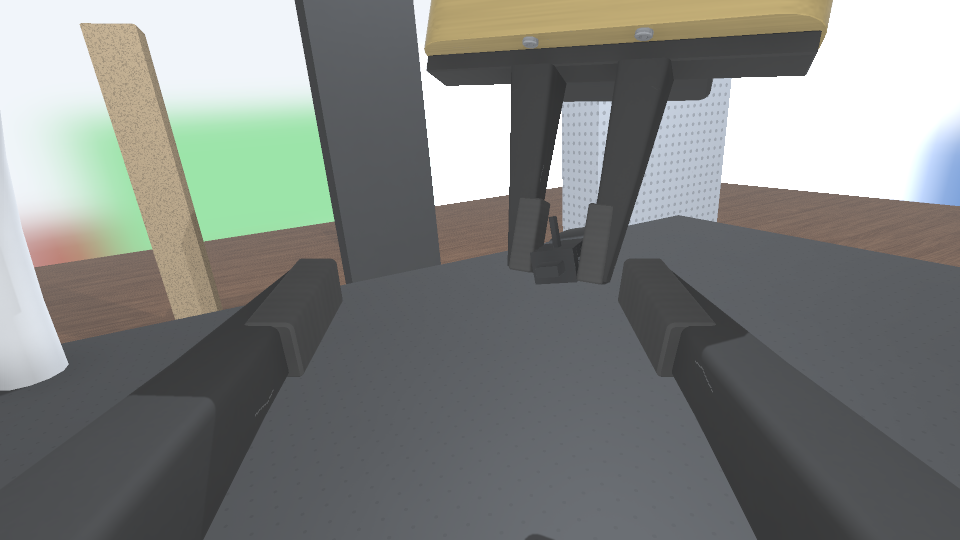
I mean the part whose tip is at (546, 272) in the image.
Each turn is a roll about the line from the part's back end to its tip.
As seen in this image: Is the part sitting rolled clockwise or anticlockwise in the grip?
anticlockwise
